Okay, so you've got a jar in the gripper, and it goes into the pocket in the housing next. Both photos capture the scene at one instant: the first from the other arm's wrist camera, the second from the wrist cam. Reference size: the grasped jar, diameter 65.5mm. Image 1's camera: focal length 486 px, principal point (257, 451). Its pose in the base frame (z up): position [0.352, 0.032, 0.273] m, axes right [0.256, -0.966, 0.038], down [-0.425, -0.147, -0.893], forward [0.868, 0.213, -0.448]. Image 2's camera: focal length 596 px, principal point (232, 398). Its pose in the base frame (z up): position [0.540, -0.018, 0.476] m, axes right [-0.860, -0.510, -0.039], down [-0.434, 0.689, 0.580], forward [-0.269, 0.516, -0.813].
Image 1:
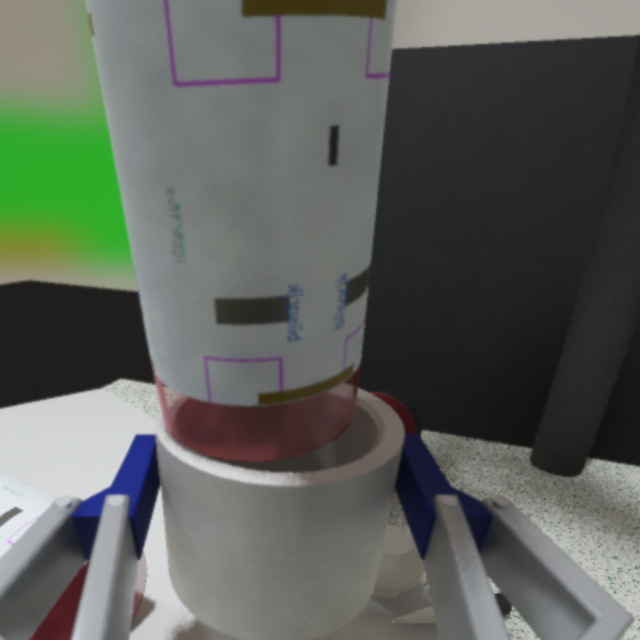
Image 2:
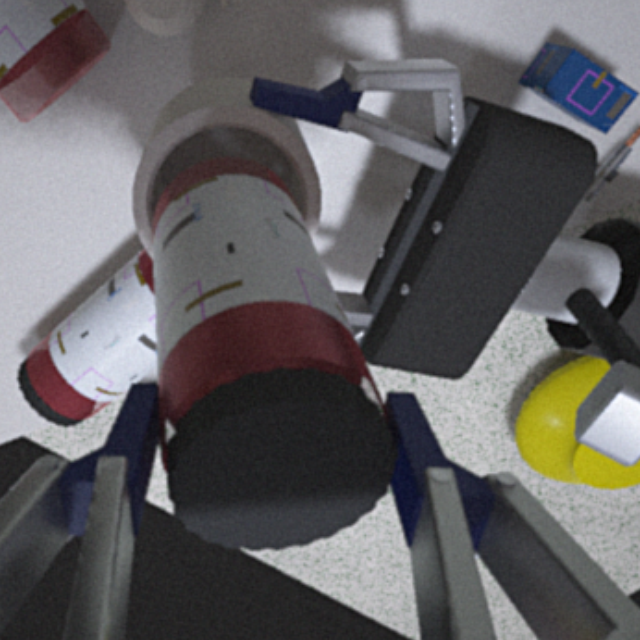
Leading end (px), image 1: (258, 406)
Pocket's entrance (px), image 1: (279, 416)
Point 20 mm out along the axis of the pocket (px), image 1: (281, 362)
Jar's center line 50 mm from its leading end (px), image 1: (252, 255)
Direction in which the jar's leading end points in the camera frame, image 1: [0.04, 0.80, 0.60]
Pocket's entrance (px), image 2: (227, 209)
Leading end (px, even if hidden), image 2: (225, 228)
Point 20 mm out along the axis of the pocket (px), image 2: (227, 225)
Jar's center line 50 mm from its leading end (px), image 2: (238, 287)
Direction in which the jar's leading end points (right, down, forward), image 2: [-0.11, -0.67, 0.73]
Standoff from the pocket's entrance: 4.1 mm
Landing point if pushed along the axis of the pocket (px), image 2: (225, 225)
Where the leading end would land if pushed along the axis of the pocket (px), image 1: (258, 417)

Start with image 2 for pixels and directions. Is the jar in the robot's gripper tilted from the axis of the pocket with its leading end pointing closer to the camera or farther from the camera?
Closer

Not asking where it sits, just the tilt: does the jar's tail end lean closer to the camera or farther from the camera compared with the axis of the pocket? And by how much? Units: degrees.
Farther, 5°

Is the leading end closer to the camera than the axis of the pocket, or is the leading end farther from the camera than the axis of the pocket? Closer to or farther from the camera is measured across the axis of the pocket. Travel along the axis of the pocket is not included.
Farther

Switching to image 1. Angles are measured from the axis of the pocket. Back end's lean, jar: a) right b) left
b

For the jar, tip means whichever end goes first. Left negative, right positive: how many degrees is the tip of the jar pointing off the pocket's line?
3°

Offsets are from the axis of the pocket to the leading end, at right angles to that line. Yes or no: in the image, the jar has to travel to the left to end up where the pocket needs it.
No

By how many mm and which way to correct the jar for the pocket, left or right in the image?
7.3 mm right
